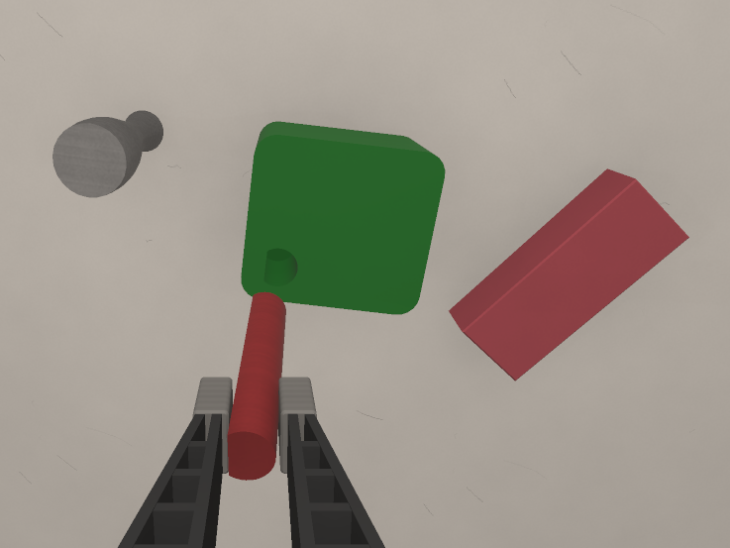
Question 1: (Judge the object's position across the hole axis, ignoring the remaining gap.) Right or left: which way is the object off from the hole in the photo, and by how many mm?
Left, 3.3 mm
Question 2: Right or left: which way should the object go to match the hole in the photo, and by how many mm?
Right, 3.3 mm
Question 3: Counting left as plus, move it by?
-3.3 mm
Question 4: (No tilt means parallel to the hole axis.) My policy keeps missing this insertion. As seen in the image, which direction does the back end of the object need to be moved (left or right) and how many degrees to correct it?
Right, 2 degrees
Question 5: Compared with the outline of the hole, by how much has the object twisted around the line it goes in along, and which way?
Anticlockwise, 6°.
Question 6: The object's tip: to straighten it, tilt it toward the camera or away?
Away, by 5°.
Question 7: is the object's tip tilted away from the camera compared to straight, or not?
no
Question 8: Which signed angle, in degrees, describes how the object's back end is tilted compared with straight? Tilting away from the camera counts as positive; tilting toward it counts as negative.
+5°
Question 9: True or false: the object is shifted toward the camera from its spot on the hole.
False
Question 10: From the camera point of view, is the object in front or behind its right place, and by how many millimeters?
Behind, 2.2 mm
